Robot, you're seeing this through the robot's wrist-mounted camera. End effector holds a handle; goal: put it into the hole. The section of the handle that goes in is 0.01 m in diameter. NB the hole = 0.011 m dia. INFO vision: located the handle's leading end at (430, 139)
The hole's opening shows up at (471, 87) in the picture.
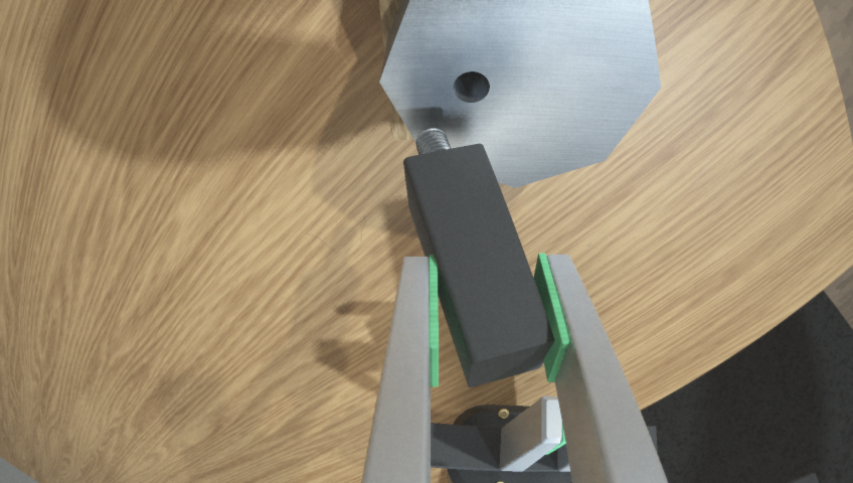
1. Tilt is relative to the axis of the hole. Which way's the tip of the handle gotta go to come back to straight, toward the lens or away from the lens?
Away
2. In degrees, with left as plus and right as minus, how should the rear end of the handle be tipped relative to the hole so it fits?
+13°
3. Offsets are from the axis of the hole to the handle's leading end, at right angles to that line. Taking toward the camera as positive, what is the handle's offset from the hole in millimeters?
-14.0 mm
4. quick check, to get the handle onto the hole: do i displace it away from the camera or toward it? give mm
toward the camera, 14.0 mm
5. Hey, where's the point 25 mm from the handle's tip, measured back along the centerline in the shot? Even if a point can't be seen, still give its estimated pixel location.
(451, 198)
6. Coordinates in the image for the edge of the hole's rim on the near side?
(470, 71)
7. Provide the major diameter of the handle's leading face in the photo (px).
31
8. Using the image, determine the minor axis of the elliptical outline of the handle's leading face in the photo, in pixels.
22
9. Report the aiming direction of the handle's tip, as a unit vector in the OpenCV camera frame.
[-0.23, -0.79, 0.57]
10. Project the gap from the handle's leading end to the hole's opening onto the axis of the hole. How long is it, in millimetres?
6.3 mm
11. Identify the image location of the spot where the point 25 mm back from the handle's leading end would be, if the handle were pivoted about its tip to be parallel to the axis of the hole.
(431, 195)
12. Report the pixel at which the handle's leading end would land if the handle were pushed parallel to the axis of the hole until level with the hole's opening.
(430, 128)
